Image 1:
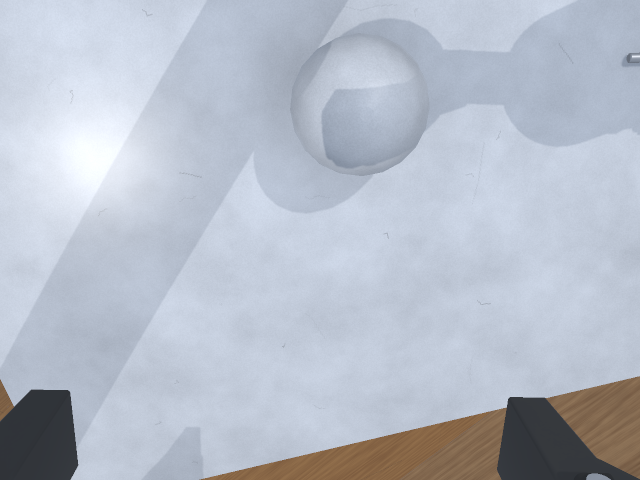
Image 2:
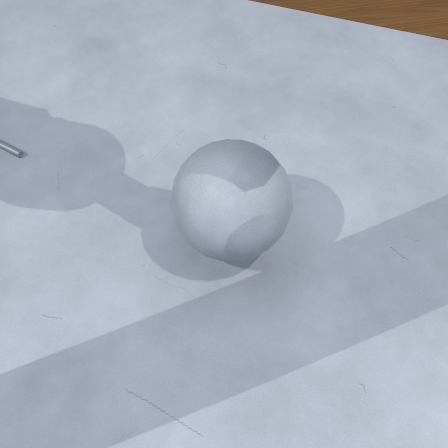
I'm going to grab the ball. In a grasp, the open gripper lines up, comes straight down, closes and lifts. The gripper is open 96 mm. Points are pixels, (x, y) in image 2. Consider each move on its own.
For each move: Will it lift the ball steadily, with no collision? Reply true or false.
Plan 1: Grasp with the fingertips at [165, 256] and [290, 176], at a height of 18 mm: true
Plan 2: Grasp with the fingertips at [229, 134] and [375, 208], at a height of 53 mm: false
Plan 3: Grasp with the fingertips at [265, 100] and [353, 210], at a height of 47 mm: false
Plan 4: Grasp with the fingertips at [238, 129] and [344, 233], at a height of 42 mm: false
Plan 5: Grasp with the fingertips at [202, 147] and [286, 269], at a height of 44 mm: true
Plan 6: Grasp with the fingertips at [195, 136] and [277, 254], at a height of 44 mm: true
